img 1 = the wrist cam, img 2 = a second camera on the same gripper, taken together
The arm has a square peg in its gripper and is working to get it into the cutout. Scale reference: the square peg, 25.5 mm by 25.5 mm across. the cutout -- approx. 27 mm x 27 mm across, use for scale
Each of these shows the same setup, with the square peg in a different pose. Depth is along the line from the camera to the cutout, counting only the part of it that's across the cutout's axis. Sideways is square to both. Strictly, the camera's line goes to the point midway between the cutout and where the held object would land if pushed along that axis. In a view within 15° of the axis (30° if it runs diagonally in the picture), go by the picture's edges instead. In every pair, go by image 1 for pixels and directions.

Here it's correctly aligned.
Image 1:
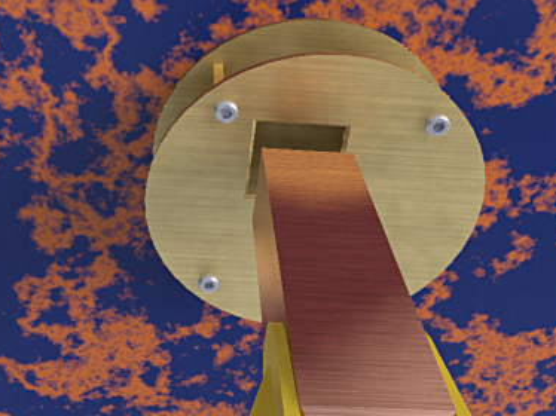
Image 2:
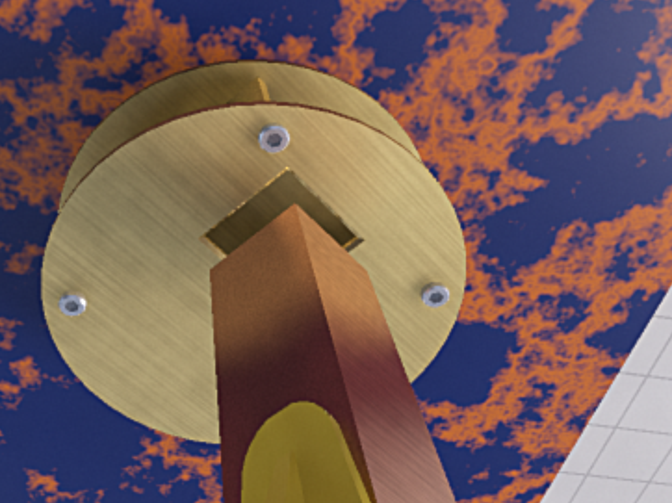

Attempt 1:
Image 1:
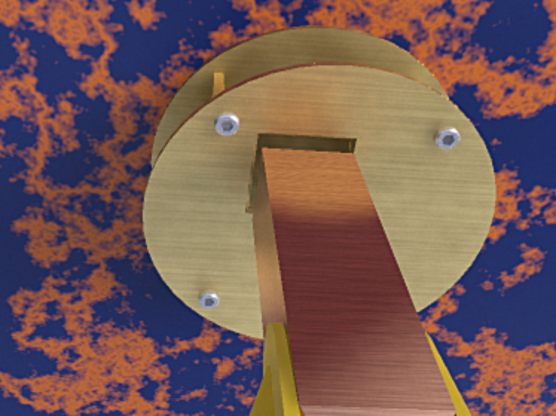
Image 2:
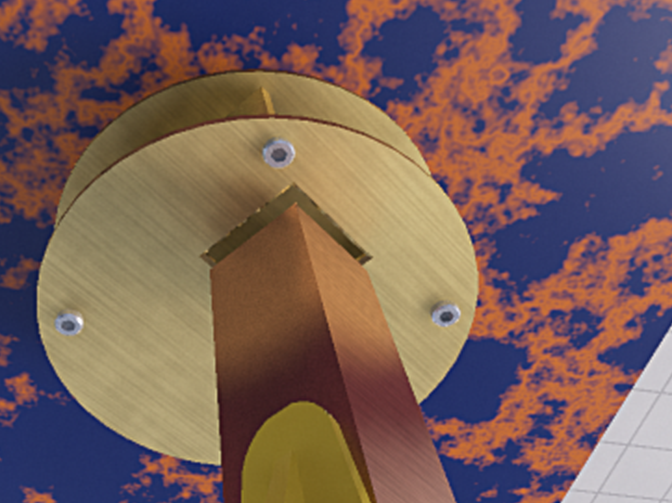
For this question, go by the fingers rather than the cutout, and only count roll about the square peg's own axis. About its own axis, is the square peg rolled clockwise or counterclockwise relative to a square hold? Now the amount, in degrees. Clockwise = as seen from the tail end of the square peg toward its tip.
0.0°

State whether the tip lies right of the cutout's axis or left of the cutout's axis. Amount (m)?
Left, 0.0001 m

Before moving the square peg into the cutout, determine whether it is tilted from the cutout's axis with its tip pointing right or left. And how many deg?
0.0°

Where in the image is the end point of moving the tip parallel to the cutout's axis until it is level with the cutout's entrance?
[299, 177]

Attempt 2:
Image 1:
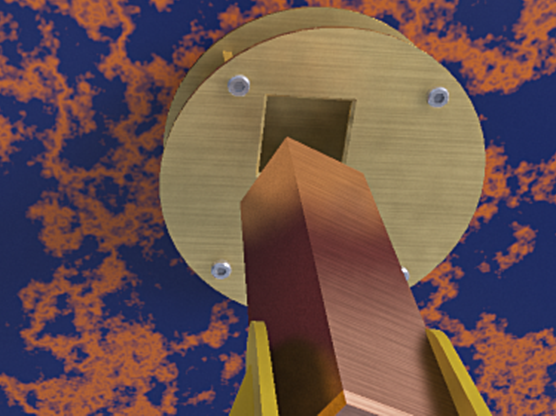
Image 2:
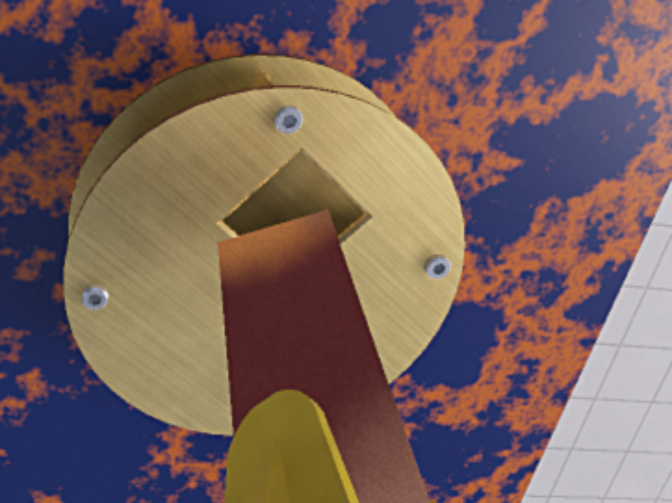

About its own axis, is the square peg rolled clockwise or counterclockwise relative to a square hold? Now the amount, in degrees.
Clockwise, 24.5°

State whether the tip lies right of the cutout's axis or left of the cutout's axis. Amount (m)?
Left, 0.0063 m

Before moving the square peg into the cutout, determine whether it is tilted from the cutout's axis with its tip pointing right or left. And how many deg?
Right, 4.1°

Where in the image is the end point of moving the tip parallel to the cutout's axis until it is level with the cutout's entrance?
[289, 153]

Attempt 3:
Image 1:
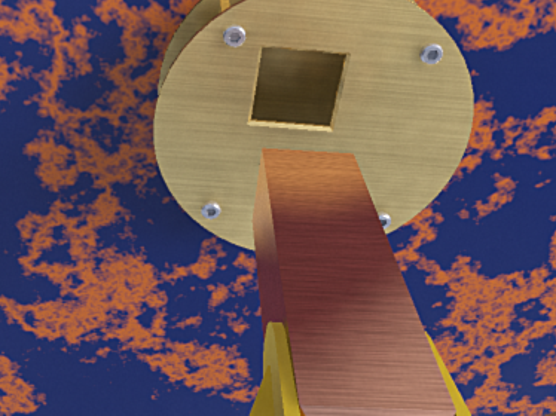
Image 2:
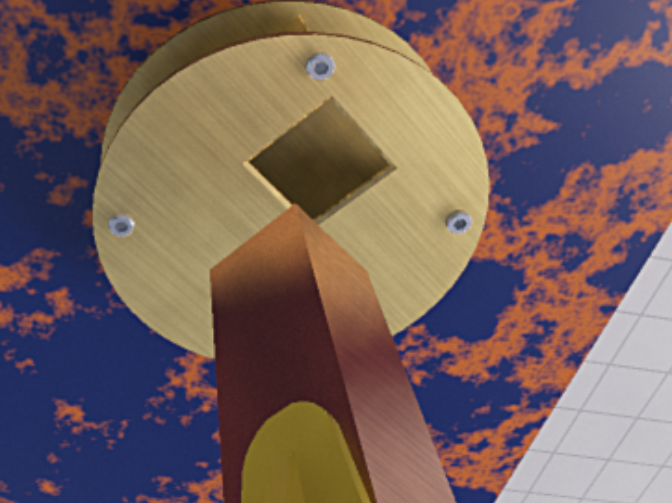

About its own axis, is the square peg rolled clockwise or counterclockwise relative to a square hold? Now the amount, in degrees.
0.0°

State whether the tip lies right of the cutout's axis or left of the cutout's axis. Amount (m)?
Left, 0.0075 m

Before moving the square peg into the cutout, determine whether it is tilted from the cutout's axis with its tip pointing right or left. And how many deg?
Right, 1.3°

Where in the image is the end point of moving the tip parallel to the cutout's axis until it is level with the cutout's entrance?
[286, 131]

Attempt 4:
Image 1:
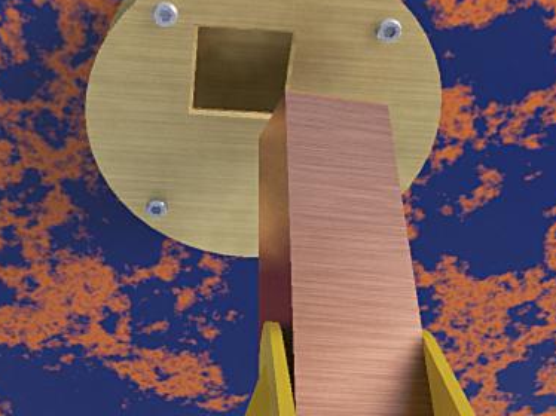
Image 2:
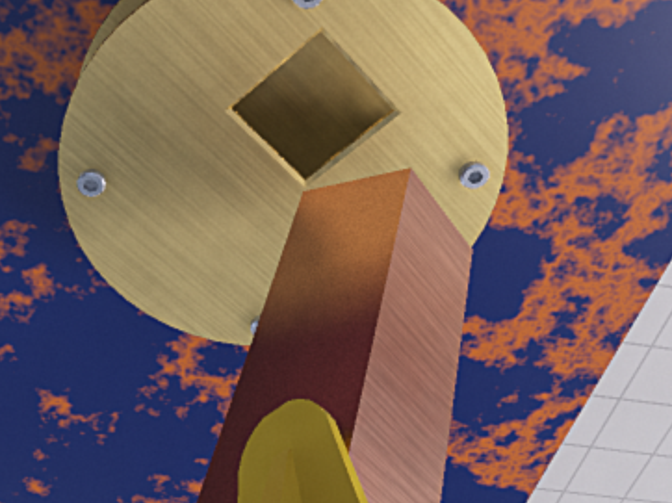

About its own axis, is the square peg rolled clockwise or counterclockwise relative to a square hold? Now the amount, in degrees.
Clockwise, 6.4°

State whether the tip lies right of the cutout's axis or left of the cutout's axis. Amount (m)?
Right, 0.0179 m

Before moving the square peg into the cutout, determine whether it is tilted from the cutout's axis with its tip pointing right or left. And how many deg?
Right, 9.6°

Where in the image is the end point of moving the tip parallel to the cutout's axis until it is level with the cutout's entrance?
[306, 79]
